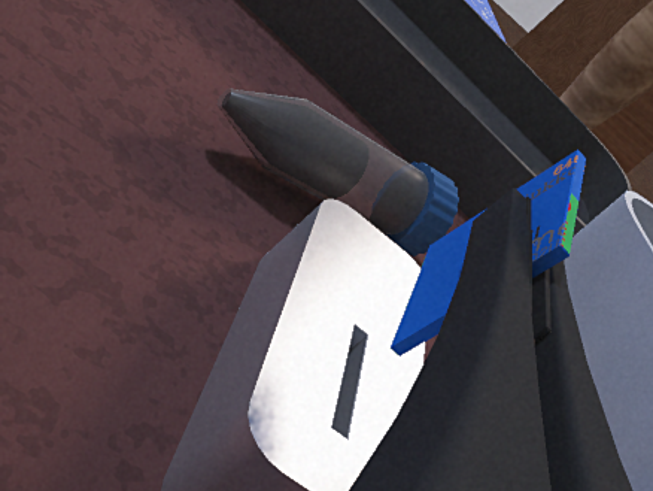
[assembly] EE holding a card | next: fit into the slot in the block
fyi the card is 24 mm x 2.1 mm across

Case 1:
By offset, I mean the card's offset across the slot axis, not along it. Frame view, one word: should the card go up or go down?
down
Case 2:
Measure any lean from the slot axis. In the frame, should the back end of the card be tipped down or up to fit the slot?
up
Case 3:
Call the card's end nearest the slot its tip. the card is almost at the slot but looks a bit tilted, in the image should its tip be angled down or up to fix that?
its tip should be angled down.
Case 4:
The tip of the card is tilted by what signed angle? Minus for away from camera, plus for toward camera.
-11.8°
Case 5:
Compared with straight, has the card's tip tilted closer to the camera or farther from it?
Farther from the camera.
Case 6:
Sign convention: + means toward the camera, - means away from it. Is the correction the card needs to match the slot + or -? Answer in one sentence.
The correction is +.
